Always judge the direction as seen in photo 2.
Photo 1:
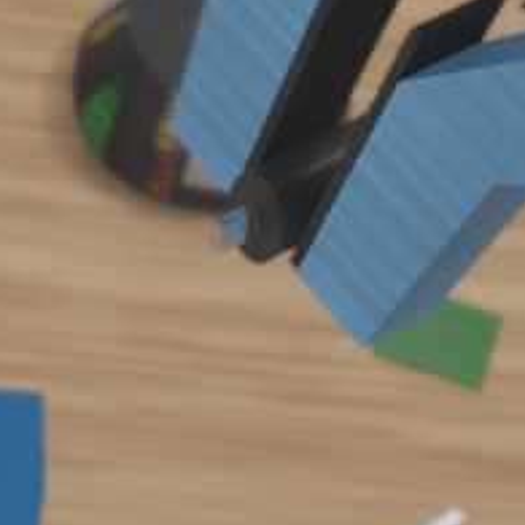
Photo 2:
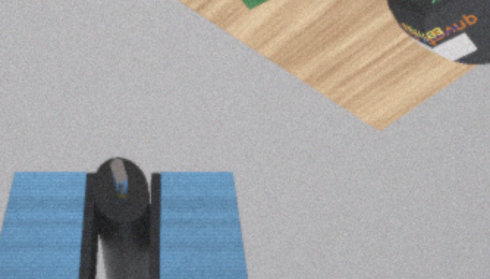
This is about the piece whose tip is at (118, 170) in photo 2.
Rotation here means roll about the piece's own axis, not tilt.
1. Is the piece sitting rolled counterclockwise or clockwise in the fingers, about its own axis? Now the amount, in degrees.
17° counterclockwise
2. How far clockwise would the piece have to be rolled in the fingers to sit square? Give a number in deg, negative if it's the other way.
+17
